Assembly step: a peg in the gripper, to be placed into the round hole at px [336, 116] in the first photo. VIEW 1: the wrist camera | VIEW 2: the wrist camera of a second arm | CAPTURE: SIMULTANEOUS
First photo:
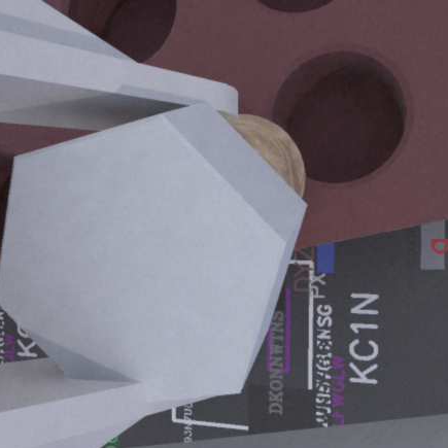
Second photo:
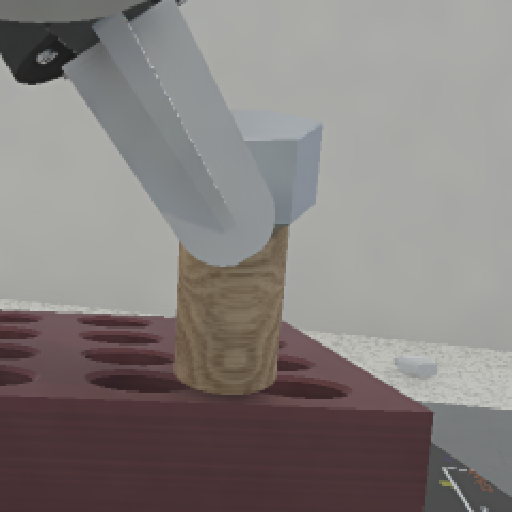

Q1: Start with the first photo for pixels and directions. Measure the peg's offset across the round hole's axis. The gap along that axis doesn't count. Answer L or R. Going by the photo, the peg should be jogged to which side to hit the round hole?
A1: R
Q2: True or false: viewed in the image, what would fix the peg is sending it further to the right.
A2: True
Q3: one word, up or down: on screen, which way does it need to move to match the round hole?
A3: up
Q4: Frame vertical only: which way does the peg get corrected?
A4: Toward the top
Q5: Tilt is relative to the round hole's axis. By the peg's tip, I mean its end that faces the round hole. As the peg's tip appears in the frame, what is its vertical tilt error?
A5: Tip tilted up
